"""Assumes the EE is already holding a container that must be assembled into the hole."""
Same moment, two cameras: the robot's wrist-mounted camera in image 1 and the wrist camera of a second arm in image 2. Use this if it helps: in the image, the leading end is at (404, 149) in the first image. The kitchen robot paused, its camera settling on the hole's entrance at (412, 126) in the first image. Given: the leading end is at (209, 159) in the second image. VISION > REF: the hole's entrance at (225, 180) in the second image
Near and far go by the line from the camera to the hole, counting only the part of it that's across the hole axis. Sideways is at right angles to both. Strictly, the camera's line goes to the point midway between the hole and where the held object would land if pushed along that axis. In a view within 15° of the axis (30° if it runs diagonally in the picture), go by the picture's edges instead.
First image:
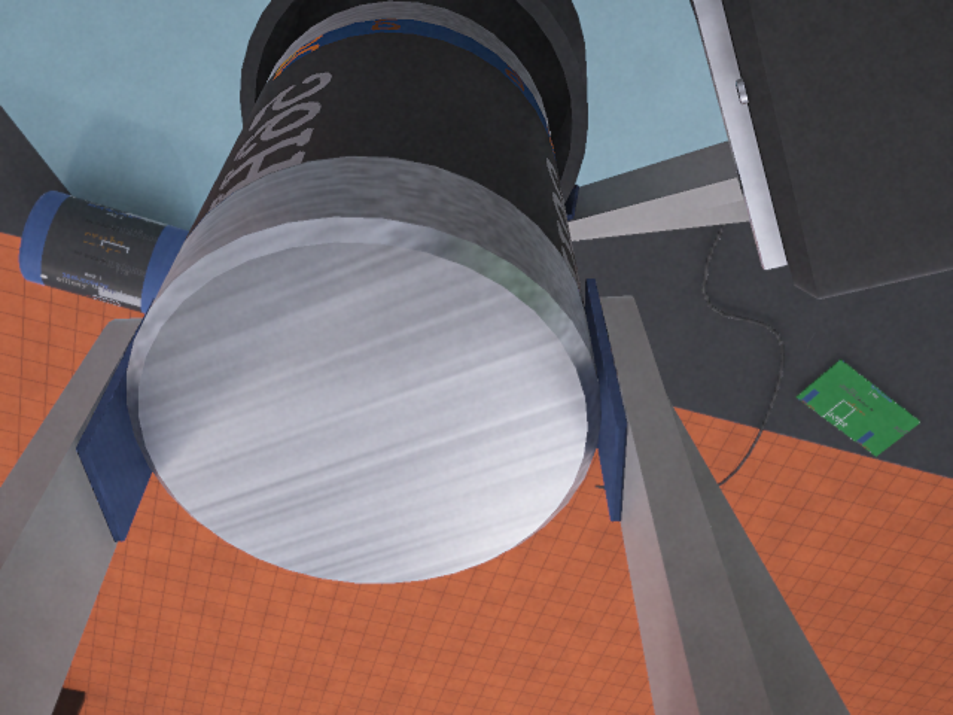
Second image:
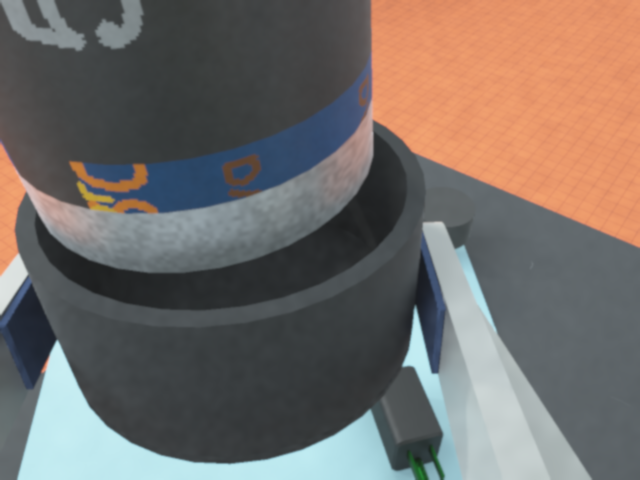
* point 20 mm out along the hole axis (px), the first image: (396, 166)
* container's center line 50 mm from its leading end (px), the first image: (387, 274)
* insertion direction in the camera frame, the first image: [0.09, -0.58, 0.81]
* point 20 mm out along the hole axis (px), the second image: (209, 76)
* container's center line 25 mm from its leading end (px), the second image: (176, 28)
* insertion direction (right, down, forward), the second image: [0.03, 0.78, 0.63]
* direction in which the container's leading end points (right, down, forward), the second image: [0.07, 0.72, 0.69]
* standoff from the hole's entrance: 2.9 mm
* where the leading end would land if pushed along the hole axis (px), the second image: (211, 173)
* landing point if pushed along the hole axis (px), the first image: (406, 143)

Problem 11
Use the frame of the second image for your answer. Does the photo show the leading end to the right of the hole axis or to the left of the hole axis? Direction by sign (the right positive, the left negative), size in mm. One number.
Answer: -2.3

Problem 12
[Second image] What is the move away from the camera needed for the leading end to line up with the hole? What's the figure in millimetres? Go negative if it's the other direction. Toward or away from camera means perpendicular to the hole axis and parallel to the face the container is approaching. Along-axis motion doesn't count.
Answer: -3.2

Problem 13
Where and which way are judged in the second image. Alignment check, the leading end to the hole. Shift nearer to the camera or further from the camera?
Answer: nearer

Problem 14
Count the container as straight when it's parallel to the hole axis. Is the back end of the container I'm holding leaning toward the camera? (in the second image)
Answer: Yes.

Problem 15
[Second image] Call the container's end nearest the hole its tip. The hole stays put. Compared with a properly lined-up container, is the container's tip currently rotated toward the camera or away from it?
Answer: The tip is rotated 5° away from the camera.

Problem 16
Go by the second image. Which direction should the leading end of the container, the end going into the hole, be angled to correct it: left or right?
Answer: left
